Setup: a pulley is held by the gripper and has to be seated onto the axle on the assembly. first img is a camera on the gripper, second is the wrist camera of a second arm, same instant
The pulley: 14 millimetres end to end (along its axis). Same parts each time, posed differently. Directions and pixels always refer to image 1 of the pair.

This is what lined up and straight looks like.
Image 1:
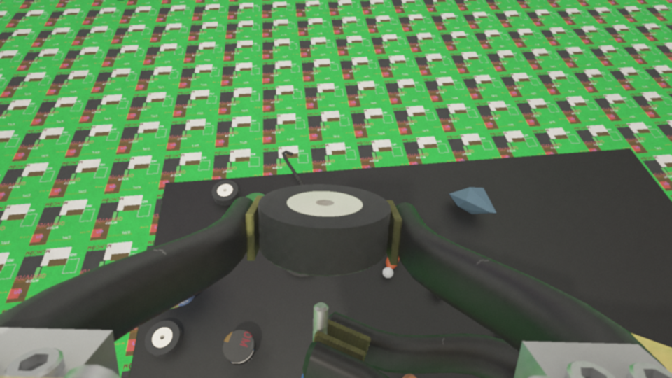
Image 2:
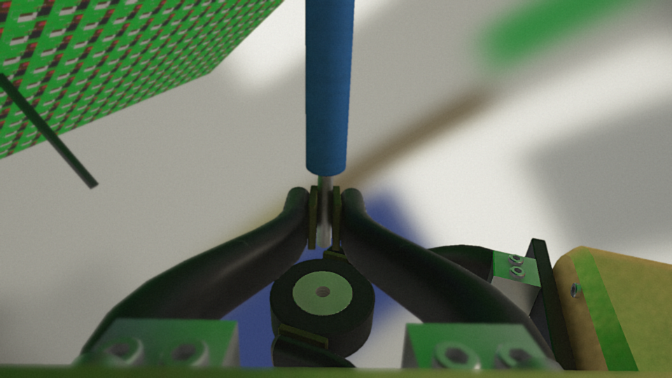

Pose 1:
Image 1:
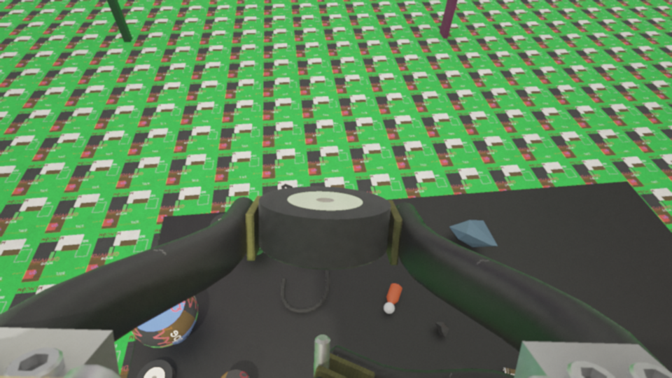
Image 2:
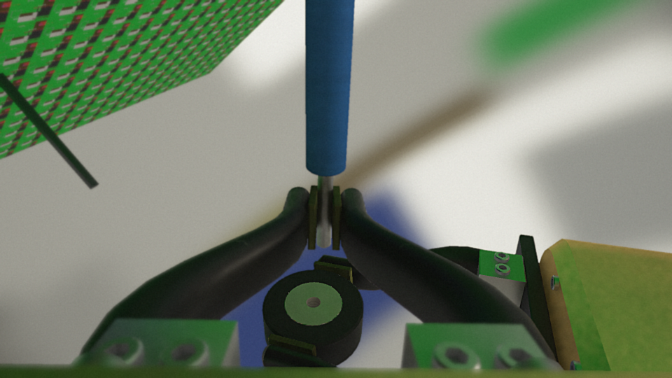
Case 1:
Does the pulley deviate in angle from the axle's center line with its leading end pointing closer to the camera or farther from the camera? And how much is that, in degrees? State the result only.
0.7° farther
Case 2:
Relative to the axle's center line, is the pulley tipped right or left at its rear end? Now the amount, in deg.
0.4° right
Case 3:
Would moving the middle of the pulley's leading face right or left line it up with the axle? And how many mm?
1 mm right
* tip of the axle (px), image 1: (322, 337)

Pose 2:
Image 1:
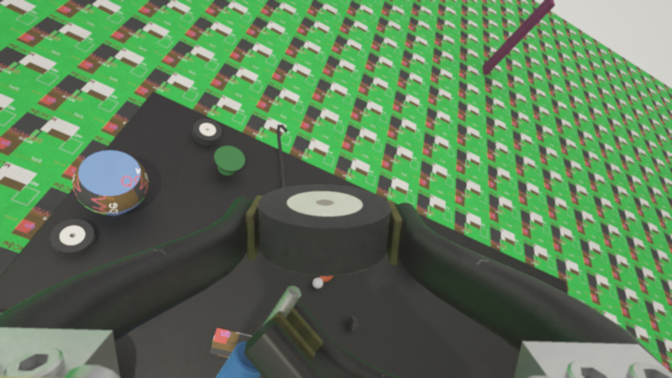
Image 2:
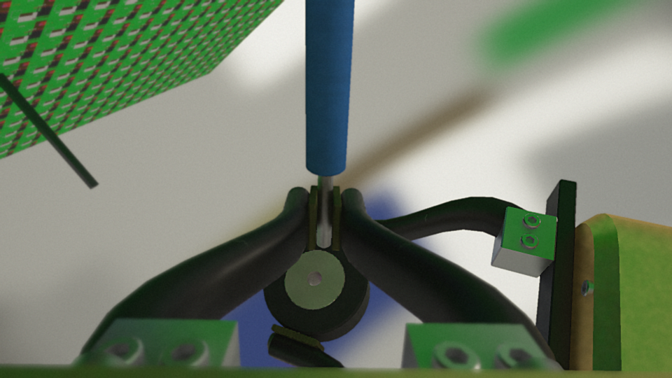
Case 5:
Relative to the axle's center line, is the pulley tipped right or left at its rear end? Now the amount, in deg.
28.5° left
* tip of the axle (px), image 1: (295, 289)

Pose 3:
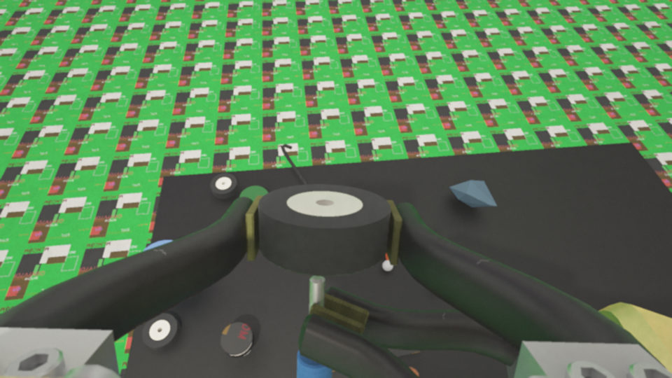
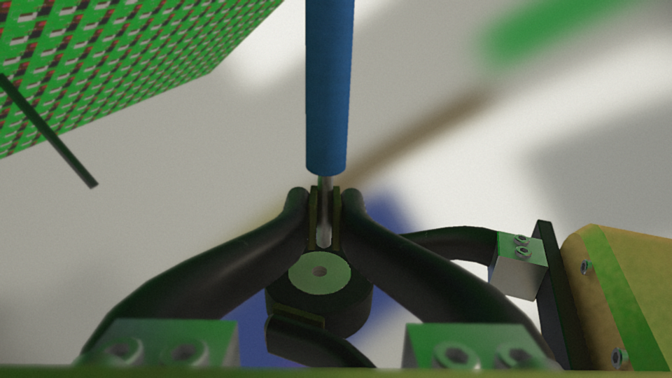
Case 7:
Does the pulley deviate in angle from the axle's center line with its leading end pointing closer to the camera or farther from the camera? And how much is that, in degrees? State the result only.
0.0°
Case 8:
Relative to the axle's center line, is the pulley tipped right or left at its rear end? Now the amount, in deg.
0.0°
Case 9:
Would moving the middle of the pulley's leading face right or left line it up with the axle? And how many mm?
1 mm left
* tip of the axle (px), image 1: (317, 277)
